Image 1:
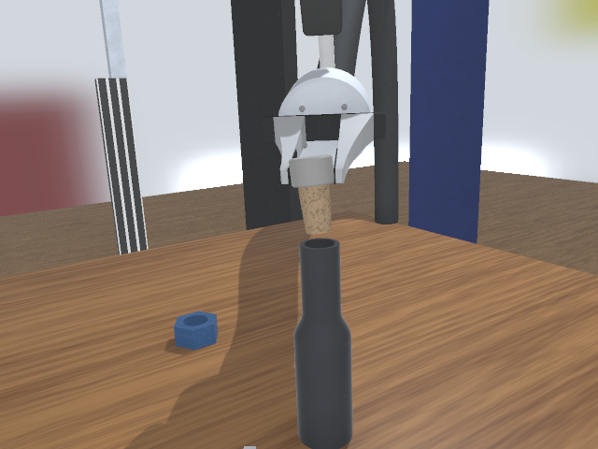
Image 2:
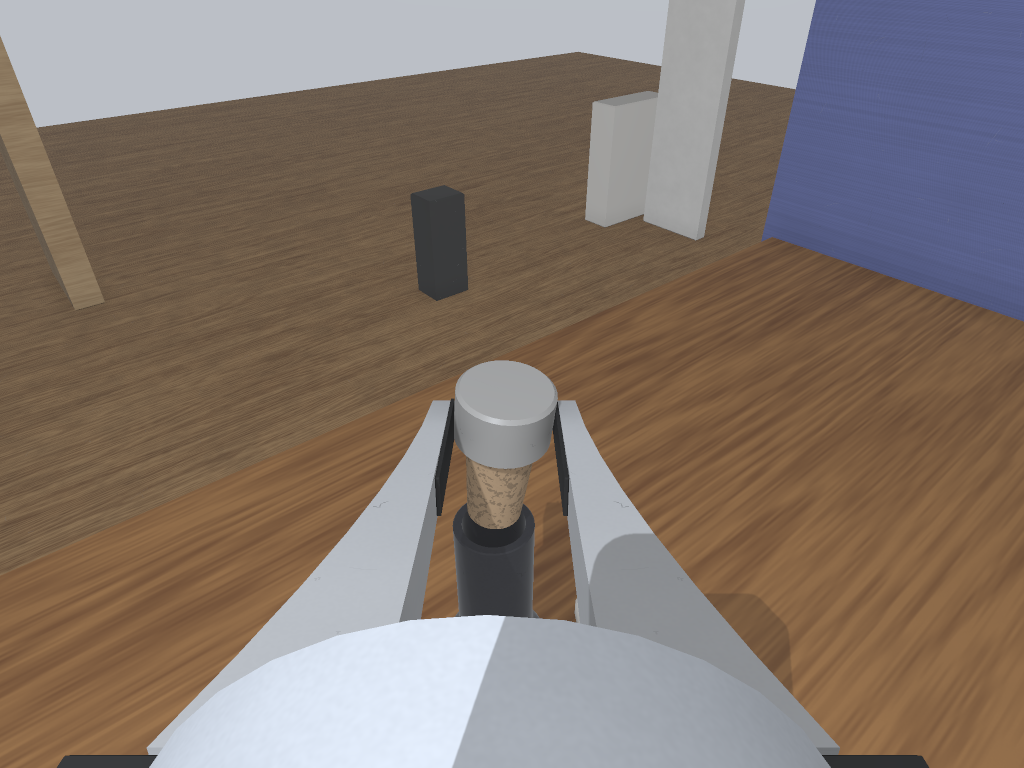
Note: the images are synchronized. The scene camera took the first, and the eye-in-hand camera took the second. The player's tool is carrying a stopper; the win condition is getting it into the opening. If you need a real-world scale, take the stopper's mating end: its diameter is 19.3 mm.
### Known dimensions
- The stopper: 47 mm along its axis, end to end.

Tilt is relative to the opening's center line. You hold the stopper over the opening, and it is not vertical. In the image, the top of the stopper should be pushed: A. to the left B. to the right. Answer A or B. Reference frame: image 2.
A
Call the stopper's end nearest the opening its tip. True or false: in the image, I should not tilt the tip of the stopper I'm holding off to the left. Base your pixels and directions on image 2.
True
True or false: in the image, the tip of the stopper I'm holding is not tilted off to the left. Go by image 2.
False
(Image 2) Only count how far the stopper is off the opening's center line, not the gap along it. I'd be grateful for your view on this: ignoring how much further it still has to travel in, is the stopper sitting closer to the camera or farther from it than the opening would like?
closer
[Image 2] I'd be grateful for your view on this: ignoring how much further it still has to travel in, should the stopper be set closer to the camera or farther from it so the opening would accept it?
farther
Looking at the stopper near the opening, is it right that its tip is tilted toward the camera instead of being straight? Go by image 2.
No
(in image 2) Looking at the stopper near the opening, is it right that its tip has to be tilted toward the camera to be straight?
Yes
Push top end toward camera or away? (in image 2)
away
